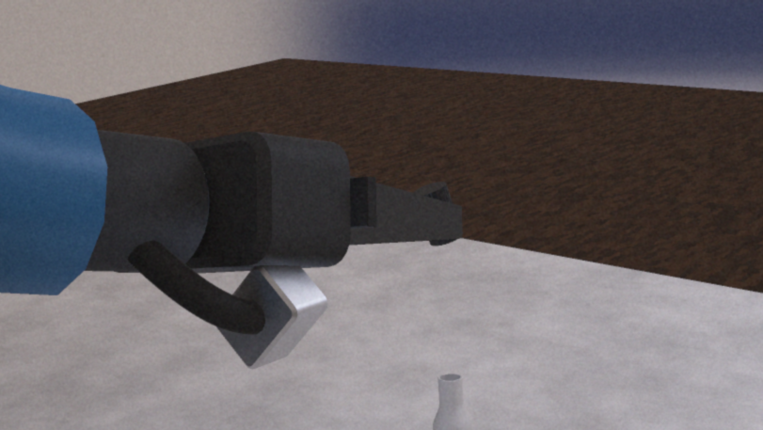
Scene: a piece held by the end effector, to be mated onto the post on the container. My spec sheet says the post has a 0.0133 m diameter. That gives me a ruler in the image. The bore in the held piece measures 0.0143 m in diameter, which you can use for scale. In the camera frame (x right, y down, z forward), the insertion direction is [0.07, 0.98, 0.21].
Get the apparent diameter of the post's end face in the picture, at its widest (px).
25

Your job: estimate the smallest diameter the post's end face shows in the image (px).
8

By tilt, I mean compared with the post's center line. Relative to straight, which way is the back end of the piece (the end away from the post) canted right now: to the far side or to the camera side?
Camera side

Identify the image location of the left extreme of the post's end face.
[437, 377]

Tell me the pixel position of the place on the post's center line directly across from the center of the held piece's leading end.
[443, 241]

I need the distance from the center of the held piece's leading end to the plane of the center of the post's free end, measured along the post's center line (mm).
74.8

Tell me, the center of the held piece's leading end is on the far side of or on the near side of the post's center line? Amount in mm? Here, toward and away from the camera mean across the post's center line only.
6.2 mm to the far side

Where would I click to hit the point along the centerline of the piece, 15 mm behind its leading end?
[437, 212]

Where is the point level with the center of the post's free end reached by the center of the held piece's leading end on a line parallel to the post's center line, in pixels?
[453, 373]

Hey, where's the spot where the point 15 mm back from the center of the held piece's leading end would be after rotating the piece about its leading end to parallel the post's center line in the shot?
[444, 210]

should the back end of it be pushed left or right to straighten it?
right

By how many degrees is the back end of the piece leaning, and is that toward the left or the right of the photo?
15°, toward the left.

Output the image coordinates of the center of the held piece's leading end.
[446, 238]

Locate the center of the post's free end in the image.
[450, 377]
